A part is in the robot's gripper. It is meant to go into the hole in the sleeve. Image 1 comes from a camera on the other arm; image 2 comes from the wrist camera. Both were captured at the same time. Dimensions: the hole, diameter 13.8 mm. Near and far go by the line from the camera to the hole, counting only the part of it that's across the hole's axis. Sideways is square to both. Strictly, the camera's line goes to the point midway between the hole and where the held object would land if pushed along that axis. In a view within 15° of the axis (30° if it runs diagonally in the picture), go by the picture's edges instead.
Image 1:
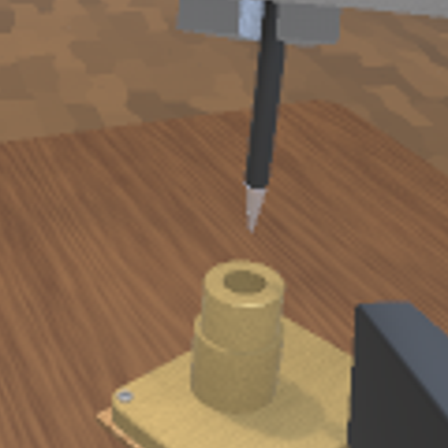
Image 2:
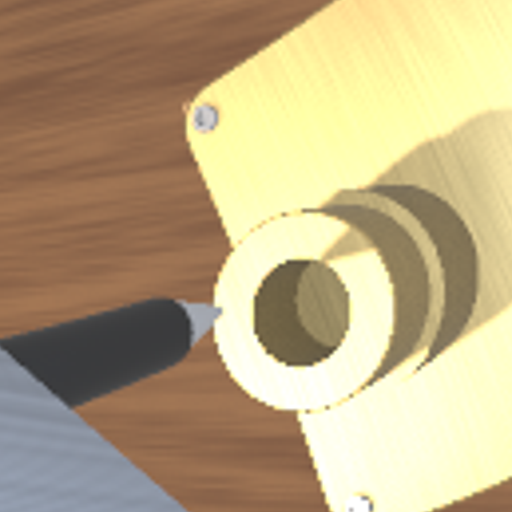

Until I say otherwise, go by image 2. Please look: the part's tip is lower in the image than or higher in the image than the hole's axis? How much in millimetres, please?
3 mm higher
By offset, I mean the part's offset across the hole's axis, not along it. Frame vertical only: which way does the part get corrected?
Toward the bottom
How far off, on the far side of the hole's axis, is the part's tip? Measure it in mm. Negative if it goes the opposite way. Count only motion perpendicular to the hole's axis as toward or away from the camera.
+3
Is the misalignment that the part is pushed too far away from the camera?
Yes
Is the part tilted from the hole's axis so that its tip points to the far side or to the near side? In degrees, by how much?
4 degrees to the far side
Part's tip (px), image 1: (250, 230)
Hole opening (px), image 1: (244, 282)
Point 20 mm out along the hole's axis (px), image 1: (250, 227)
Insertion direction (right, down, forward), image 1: [-0.04, 0.89, 0.45]
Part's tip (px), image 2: (219, 311)
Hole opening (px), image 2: (300, 313)
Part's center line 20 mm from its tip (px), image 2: (151, 336)
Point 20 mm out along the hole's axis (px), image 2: (238, 334)
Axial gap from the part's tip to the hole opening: 16 mm
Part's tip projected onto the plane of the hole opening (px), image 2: (271, 296)
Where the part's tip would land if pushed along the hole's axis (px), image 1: (245, 274)
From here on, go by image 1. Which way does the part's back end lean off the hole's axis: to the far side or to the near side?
Near side
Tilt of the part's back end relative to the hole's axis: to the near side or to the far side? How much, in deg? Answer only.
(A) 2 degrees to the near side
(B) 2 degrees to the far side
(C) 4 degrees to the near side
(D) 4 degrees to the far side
C
